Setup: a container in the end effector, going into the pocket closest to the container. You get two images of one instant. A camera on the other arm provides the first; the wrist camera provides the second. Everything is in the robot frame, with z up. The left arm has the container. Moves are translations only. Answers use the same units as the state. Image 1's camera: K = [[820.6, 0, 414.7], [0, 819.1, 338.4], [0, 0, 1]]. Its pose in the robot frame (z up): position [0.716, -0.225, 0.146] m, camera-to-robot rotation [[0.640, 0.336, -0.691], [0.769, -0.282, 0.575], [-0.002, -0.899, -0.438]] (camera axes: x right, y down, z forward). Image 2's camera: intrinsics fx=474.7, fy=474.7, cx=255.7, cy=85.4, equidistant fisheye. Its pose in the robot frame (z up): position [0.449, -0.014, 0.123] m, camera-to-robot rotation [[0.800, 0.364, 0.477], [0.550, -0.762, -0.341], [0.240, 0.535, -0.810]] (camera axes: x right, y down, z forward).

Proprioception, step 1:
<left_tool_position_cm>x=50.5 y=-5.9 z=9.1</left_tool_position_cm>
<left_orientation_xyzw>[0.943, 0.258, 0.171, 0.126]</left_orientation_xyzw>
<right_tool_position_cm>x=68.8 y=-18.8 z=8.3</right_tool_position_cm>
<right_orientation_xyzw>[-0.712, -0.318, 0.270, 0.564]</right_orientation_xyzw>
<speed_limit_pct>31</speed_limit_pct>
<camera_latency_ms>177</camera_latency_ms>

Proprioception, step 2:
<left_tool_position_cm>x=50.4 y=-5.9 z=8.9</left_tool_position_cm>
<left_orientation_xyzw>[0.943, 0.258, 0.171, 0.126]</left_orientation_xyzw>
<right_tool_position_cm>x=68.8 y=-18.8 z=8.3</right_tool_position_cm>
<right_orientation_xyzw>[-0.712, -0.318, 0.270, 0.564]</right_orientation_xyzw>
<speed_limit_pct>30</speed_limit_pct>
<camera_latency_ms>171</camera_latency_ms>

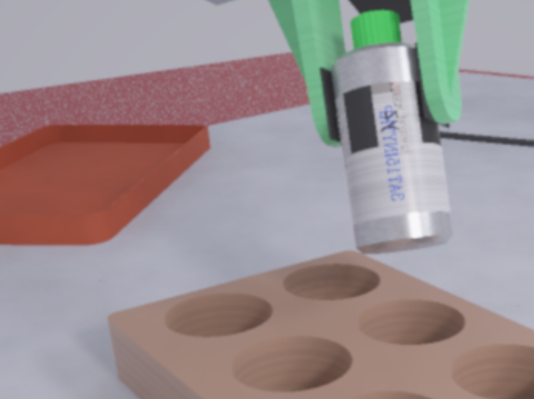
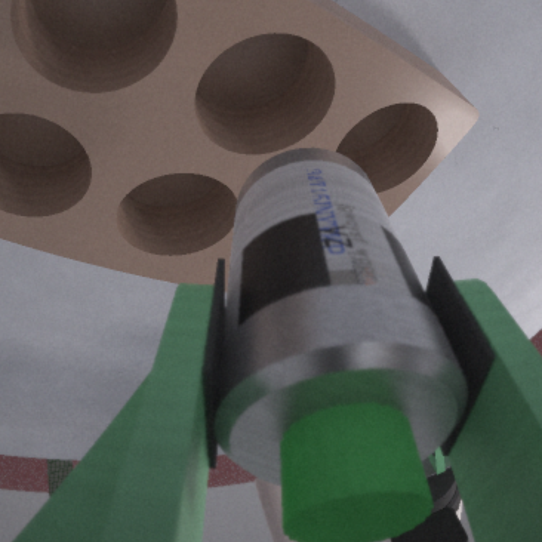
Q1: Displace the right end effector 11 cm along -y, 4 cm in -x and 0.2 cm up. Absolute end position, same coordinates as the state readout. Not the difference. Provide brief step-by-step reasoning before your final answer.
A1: Now at x=68.8 y=-18.8 z=8.3
Move by x=-4.0 y=-11.0 z=0.2
x: 68.8 - 4.0 = 64.8
y: -18.8 - 11.0 = -29.8
z: 8.3 + 0.2 = 8.5
So: x=64.8 y=-29.8 z=8.5
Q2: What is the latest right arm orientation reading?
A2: [-0.712, -0.318, 0.270, 0.564]
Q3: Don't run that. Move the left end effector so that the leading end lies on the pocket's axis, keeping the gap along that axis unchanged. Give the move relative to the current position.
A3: x=-0.7 y=0.8 z=0.0
